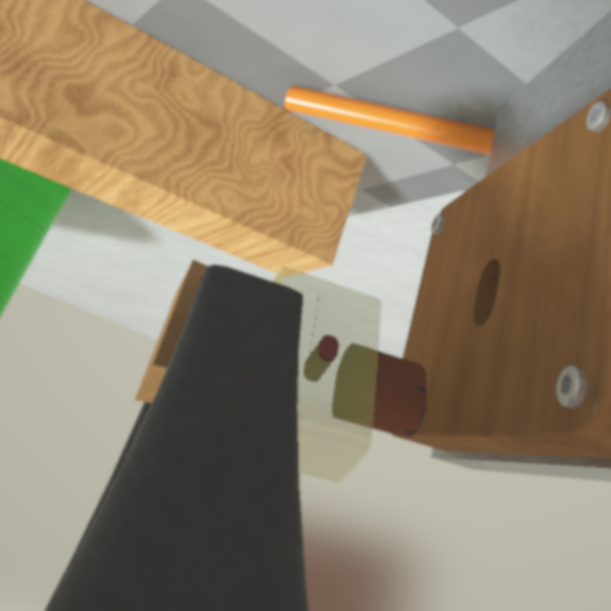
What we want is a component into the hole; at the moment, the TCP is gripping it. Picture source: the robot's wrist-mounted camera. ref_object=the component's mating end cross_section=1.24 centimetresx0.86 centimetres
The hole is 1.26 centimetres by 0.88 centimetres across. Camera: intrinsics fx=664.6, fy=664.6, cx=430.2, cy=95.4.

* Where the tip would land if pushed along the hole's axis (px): (453, 412)
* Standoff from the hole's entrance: 7.3 mm
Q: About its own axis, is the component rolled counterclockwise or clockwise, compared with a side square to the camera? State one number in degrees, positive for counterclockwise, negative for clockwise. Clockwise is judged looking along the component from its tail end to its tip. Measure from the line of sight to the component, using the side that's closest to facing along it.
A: 33
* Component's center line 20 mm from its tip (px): (306, 368)
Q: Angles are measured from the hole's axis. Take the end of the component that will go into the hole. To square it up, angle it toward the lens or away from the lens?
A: Toward the lens
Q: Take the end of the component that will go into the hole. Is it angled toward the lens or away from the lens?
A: Away from the lens
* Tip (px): (415, 400)
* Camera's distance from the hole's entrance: 12.8 cm
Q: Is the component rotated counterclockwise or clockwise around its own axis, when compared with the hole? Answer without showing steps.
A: Counterclockwise
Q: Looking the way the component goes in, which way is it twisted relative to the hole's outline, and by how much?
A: Counterclockwise, 25°
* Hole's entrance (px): (486, 291)
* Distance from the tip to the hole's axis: 21.1 mm
